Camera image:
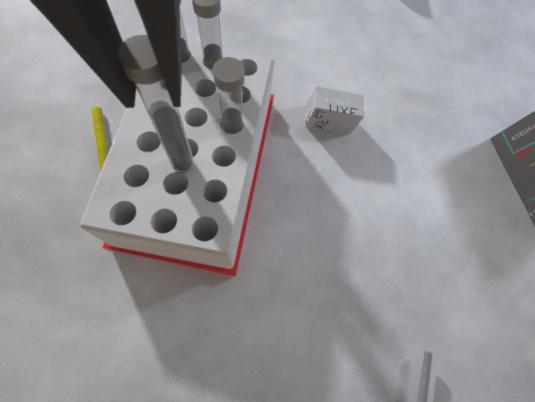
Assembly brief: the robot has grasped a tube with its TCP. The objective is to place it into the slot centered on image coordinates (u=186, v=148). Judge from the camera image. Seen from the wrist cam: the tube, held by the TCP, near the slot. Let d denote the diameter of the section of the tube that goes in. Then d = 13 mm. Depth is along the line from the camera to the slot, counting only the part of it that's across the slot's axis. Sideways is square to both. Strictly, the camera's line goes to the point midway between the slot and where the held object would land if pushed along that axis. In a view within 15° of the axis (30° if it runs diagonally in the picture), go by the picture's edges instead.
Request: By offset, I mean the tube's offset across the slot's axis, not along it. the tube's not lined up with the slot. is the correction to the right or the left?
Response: to the right
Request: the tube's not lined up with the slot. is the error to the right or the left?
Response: to the left
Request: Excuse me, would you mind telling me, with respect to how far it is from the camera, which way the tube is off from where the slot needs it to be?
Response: Too near the camera
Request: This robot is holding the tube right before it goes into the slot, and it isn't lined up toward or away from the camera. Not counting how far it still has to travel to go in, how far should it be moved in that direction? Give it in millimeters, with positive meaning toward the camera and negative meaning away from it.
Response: -9.9 mm
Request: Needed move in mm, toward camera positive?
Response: -9.9 mm
